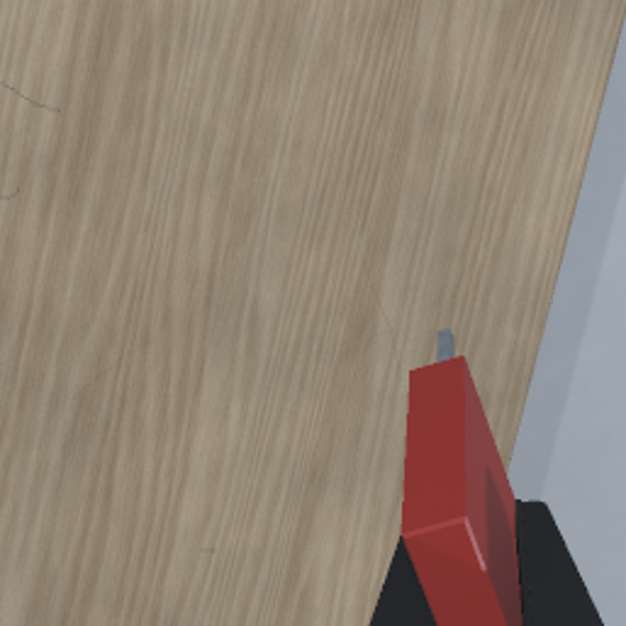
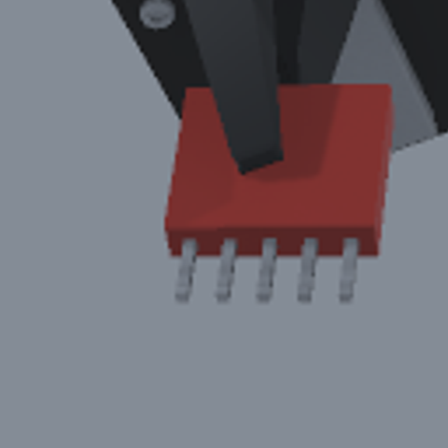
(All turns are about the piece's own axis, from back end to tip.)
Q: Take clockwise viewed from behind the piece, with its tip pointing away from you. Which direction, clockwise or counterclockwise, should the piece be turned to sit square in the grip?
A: clockwise
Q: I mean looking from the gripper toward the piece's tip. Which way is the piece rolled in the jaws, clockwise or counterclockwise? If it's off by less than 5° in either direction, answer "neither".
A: counterclockwise
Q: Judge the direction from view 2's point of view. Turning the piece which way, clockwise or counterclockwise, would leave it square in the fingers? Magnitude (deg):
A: 14° counterclockwise
